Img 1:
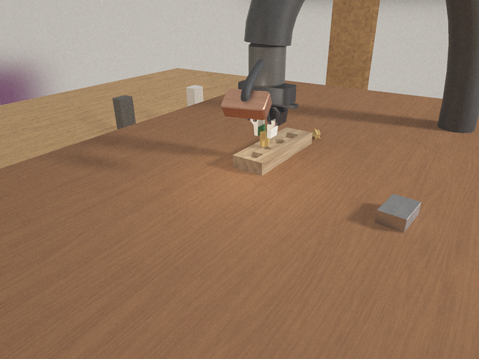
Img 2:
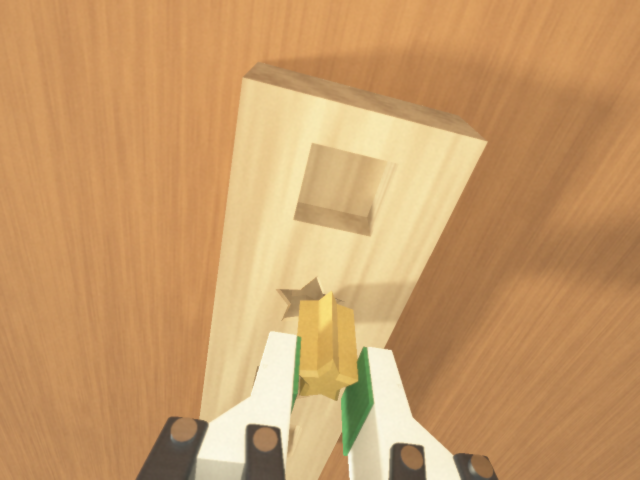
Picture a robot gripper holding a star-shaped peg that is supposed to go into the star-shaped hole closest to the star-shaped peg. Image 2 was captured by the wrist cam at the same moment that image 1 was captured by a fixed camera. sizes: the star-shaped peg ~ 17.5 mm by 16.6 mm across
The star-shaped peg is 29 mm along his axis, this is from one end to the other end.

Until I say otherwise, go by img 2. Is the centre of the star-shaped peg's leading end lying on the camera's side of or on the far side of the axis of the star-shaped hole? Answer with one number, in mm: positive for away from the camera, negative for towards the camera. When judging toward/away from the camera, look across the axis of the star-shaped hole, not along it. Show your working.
Img 2: tip at [324, 308], star-shaped hole at [308, 304]
Img 1: tip at [264, 146], star-shaped hole at [267, 147]
Let g be the gap along the axis, d the offset away from img 2's camera, and s the offset to the right in img 2
s ≈ 5.3 mm
In img 2 it looks 1.2 mm out along the axis: 0.68 g + 0.73 d - 0.02 s = 1.2
In img 1 it looks 2.1 mm out along the axis: 0.93 g + 0.34 d + 0.12 s = 2.1
Solving: g = 1.4 mm, d = 0.5 mm
Answer: +0.5
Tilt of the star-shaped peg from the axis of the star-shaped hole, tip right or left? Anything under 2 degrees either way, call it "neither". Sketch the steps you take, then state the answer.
Tip at [324, 308]
20 mm back along its center line: [324, 359]
If it were straight, that would be at [325, 359]
The difference has a component of 0.5 px left
At about 3.56 px/mm, that's 0.5 / 3.56 = 0.1 mm
Its rear end leans asin(0.1 / 20) = 0° that way
Answer: neither
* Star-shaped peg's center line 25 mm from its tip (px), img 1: [264, 133]
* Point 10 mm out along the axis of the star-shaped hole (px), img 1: [267, 142]
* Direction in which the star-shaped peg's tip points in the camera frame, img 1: [0.00, 0.90, 0.44]
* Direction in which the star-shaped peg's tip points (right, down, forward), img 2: [0.01, -0.54, 0.84]
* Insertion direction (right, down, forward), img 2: [0.00, -0.54, 0.84]
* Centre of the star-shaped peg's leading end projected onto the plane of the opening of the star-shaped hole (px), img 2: [324, 305]
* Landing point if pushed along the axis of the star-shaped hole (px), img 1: [264, 147]
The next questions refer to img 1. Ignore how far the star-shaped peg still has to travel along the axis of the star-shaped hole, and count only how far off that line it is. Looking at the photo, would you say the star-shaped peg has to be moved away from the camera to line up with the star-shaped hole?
No
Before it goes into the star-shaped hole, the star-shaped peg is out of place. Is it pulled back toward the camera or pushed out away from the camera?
Pushed out
